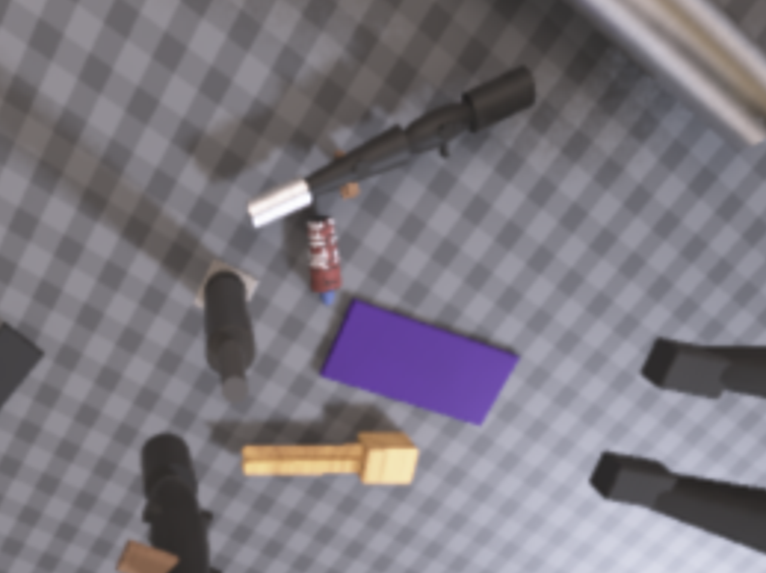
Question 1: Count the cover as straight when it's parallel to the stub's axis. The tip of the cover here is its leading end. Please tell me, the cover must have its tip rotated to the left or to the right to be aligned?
To the right.

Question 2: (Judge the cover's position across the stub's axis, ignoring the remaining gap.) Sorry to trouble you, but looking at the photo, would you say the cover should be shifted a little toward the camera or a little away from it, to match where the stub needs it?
toward

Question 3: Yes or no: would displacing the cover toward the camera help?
Yes

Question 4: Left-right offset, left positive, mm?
16.9 mm

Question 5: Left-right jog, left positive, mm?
-16.9 mm
